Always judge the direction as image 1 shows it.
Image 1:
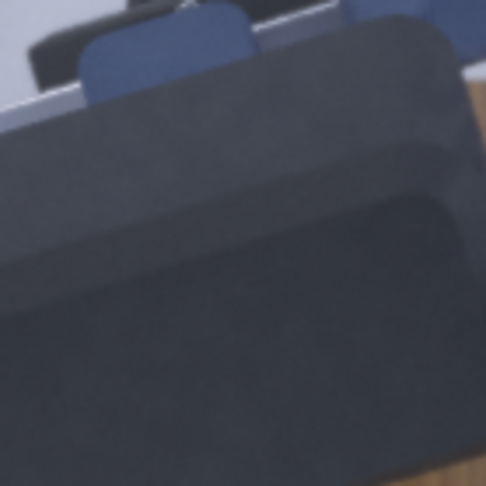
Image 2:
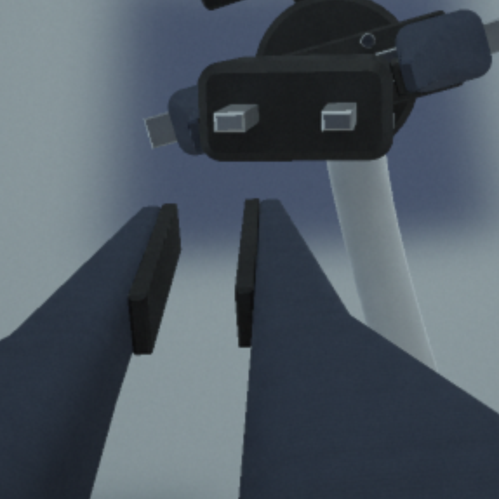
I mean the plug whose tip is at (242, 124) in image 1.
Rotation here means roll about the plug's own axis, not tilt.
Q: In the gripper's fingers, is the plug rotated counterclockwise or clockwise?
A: Counterclockwise
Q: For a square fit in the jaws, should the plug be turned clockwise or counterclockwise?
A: Clockwise
